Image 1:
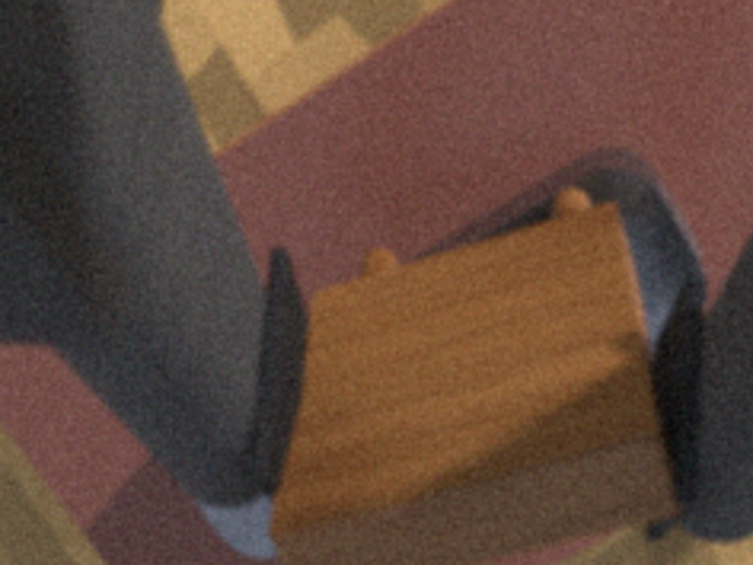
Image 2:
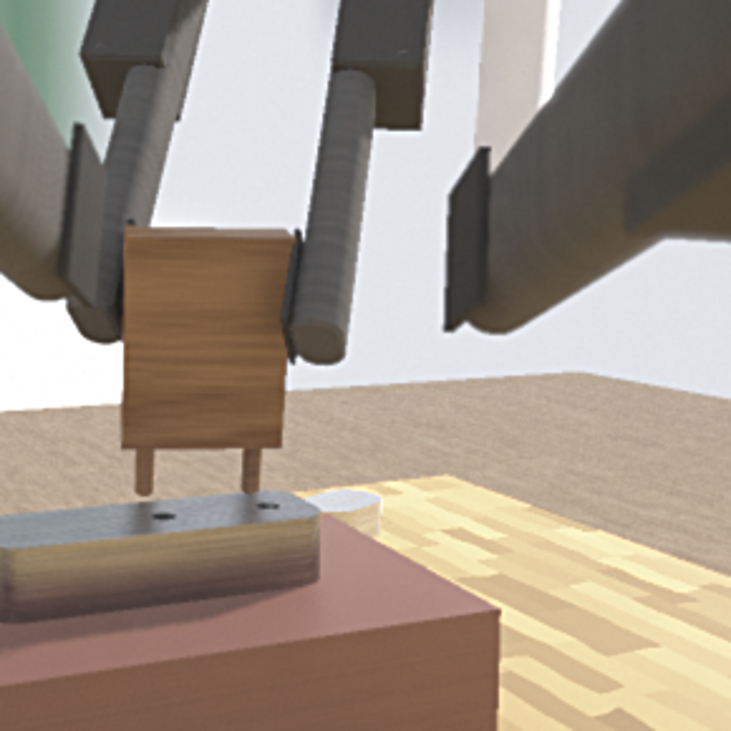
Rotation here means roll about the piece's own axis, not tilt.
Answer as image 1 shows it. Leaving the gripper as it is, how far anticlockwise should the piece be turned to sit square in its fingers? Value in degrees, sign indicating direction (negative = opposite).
-21
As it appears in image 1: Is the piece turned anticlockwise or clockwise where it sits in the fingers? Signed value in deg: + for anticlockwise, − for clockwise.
21
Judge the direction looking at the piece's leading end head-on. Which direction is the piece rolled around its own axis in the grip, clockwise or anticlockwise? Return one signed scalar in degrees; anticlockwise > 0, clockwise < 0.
-21
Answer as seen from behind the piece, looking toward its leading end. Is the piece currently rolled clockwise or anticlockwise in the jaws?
anticlockwise
